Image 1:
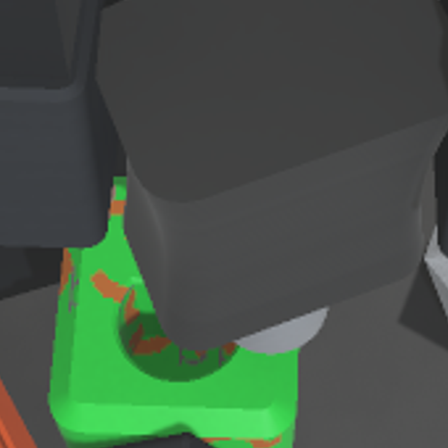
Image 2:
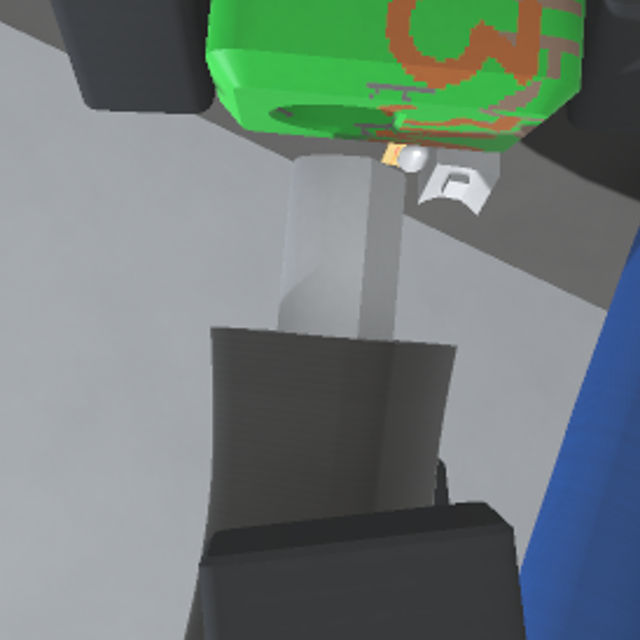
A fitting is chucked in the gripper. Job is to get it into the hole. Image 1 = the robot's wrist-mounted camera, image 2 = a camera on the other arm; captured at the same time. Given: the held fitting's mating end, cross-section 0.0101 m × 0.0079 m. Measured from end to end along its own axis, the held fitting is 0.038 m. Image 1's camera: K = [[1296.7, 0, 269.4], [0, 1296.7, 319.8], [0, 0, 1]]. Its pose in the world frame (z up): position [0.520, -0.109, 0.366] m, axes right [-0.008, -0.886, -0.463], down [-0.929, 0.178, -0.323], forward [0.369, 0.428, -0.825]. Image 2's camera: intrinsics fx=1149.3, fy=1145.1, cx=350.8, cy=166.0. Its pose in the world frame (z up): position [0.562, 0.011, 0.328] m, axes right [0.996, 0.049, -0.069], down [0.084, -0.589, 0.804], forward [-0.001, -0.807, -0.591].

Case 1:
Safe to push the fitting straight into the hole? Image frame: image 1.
No. Roll the fitting 24 degrees clockwise, as seen from its rear end. Shift the fitting 8 mm left. Then push it straight in.
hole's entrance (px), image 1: (179, 318)
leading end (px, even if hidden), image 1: (270, 301)
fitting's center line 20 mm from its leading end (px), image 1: (273, 194)
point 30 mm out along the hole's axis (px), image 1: (156, 149)
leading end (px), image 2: (355, 164)
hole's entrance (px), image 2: (349, 121)
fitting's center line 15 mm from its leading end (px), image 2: (339, 355)
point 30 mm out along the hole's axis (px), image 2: (313, 546)
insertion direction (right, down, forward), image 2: [0.08, -0.99, 0.14]
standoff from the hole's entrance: 2 mm
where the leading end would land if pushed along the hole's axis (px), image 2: (358, 139)
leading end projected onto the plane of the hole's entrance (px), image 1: (269, 310)
